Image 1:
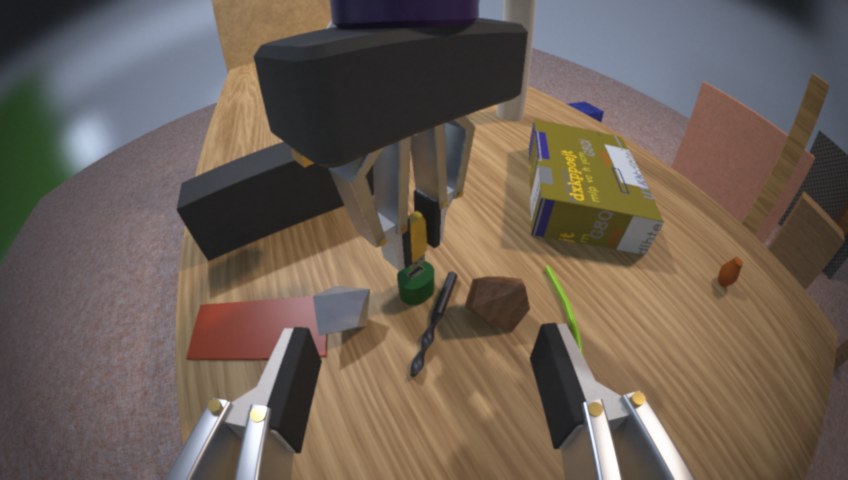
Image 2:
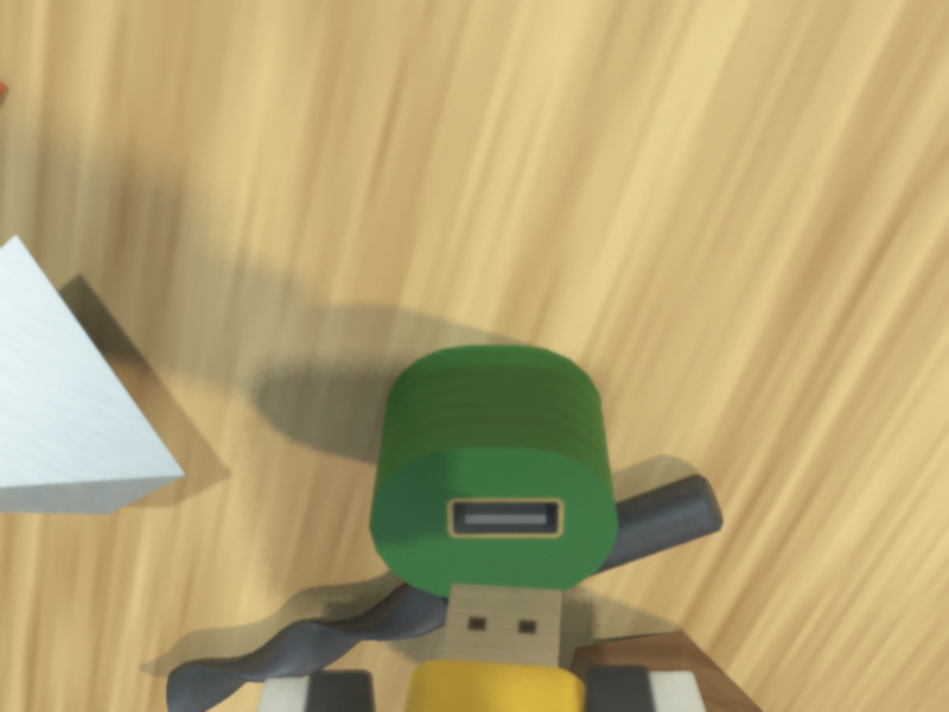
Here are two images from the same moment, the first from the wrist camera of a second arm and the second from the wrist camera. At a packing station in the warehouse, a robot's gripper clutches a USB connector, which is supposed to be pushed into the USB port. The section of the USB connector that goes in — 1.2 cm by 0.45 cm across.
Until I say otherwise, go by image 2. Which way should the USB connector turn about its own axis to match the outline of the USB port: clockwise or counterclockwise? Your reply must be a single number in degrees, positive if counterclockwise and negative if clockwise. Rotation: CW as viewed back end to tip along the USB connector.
0

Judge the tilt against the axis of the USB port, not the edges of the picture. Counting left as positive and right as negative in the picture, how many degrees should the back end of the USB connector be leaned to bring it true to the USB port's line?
-5°

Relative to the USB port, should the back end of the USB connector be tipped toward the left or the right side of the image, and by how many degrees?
Toward the right side, 5 degrees

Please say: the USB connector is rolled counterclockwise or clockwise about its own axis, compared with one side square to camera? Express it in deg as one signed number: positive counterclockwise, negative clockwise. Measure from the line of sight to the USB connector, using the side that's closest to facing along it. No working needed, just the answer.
4

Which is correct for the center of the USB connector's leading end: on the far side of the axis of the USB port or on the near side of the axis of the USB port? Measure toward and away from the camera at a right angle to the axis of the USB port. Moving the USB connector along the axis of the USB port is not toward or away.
Far side

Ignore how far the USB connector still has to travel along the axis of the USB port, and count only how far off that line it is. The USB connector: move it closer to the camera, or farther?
Closer

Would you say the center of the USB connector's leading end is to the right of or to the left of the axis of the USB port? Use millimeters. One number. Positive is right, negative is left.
0.0

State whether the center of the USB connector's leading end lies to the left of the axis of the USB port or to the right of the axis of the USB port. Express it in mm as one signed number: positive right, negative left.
0.0

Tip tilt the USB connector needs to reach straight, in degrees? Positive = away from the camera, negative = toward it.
+2°

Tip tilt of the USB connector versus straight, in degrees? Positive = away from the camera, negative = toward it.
-2°

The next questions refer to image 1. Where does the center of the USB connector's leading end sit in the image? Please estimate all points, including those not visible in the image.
(417, 263)

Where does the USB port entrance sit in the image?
(415, 271)

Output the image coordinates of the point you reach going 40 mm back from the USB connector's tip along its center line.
(412, 225)

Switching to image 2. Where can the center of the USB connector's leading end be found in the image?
(506, 599)

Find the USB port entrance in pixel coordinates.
(505, 518)

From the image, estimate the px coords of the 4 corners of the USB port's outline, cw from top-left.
(451, 501), (559, 501), (558, 533), (452, 534)

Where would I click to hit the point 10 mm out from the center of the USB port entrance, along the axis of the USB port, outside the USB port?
(505, 578)

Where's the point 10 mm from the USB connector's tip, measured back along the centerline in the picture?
(498, 672)

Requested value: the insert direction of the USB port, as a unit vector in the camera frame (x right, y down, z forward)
[0.02, -0.54, 0.84]

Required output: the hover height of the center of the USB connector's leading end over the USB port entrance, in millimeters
11.0 mm

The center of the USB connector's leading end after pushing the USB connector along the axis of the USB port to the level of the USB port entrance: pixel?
(505, 531)

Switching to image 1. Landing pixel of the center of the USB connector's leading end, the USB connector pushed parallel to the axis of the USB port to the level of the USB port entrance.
(417, 273)

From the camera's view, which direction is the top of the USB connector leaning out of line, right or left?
Left

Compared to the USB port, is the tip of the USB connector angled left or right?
Right.
